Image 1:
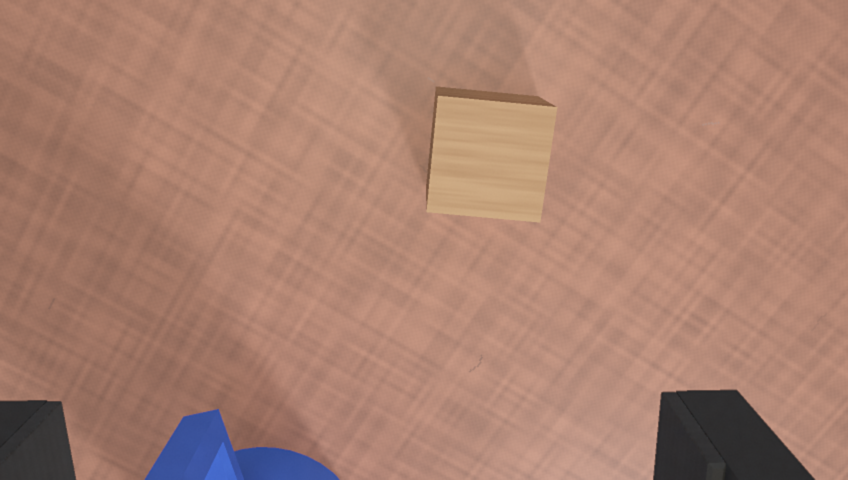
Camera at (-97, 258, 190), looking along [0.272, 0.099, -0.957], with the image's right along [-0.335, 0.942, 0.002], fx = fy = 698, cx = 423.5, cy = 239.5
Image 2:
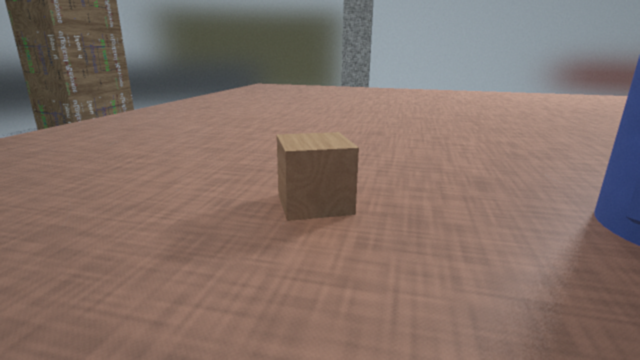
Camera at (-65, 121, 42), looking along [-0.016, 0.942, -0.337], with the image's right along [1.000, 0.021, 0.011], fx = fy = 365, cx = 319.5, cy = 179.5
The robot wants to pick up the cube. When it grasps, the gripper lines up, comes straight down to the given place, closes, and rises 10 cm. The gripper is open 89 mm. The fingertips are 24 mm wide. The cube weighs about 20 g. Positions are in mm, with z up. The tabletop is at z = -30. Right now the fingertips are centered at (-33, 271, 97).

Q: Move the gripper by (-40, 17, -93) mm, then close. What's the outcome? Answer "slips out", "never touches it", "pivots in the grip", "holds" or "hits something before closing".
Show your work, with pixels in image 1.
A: Open fingertips: (332, 154) and (664, 149)
Their height above the table: 34 mm
Way in: clear.
Between the pads: nothing. They close 2 mm short of it.
Answer: never touches it
